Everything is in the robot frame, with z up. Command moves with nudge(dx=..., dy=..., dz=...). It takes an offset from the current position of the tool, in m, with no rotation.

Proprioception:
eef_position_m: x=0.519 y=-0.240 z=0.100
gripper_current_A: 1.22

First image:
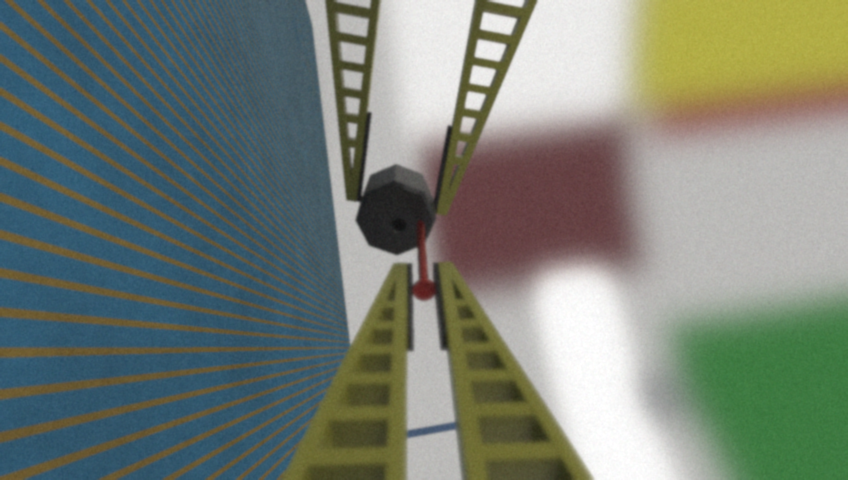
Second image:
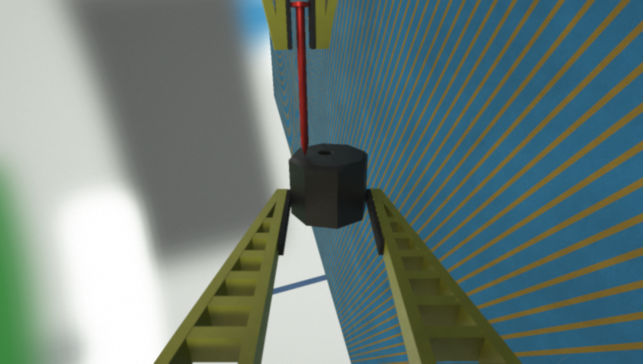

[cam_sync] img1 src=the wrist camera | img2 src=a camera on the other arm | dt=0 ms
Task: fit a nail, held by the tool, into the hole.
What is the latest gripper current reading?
1.22 A
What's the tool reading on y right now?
-0.240 m
